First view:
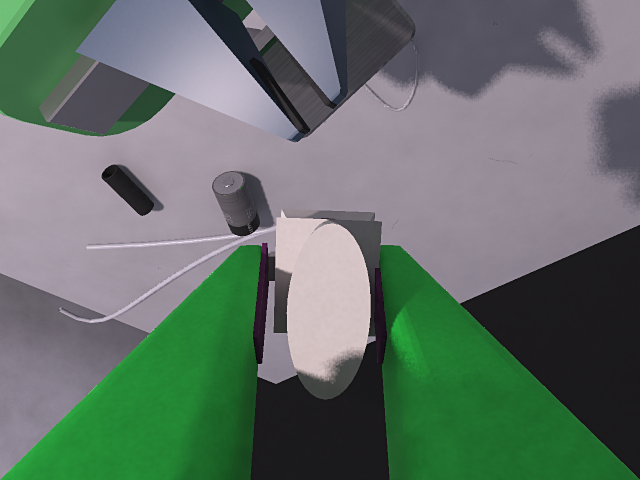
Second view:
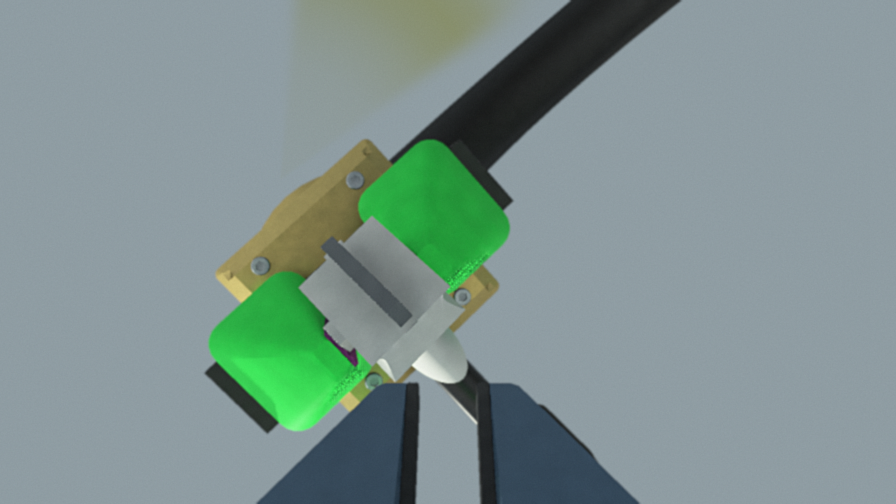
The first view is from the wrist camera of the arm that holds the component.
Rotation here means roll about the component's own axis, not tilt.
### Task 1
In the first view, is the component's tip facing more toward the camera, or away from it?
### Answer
away
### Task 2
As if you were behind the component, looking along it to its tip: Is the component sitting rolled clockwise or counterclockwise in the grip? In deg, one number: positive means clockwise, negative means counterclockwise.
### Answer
2.2
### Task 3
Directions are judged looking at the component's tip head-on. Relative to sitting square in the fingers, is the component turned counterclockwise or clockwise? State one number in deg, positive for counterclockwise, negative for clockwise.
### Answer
2.2
